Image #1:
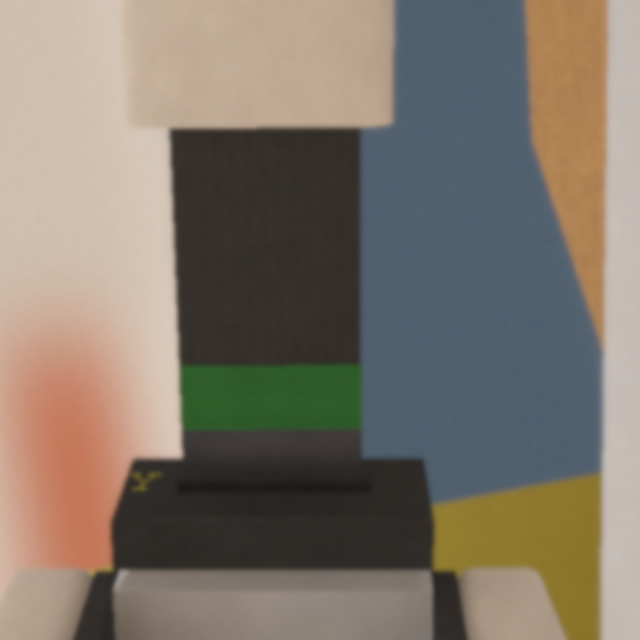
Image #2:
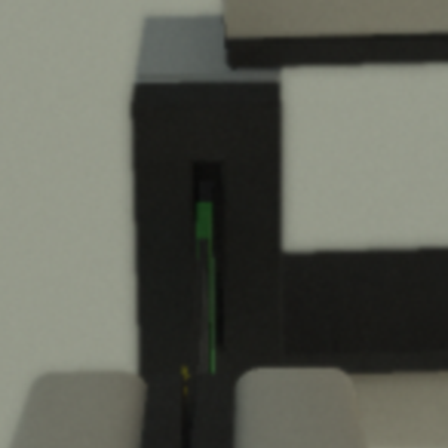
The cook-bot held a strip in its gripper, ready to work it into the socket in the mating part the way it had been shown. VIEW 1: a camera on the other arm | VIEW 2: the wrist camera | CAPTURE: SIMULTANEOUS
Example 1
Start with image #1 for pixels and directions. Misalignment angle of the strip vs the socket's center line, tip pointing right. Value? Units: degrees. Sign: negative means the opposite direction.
0
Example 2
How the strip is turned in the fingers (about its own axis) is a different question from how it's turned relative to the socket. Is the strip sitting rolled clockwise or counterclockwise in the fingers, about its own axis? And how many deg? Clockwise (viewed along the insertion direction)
0°
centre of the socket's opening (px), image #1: [275, 485]
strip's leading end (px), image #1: [272, 468]
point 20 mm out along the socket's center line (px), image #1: [272, 272]
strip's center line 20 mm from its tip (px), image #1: [267, 254]
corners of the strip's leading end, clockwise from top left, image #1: [183, 466], [361, 465], [361, 470], [182, 471]
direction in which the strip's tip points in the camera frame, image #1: [0.01, 0.97, 0.25]
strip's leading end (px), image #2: [208, 268]
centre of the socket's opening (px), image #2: [208, 256]
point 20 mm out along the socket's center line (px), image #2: [202, 382]
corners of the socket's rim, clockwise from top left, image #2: [192, 162], [221, 162], [224, 347], [196, 347]
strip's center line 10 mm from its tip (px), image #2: [204, 329]
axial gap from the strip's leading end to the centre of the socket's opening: 1.6 mm
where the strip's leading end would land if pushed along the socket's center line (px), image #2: [208, 259]
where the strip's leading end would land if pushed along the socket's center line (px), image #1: [272, 485]
